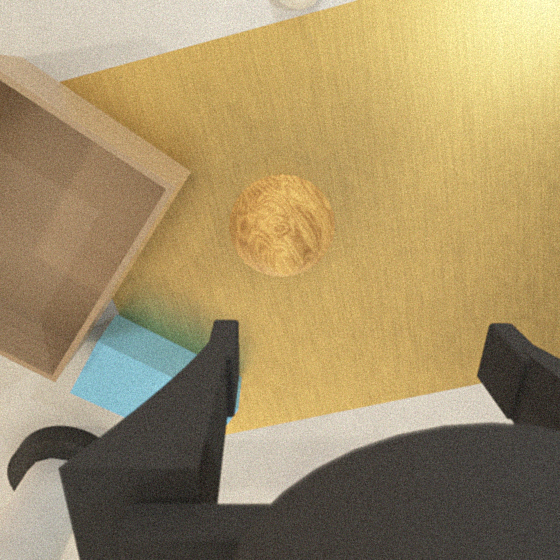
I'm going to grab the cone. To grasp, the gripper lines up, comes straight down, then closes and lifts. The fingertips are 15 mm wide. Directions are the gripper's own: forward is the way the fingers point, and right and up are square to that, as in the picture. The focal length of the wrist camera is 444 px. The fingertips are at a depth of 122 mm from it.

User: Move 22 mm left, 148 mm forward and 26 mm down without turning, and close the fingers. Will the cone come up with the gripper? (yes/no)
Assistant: yes

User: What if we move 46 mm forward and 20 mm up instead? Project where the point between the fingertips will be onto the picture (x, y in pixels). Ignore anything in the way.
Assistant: (342, 229)

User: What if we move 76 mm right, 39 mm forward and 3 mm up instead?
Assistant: (554, 283)

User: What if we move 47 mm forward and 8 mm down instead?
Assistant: (336, 300)

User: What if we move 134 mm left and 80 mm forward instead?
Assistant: (20, 245)

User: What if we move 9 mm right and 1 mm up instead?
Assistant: (395, 347)

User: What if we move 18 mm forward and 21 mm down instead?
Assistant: (345, 372)
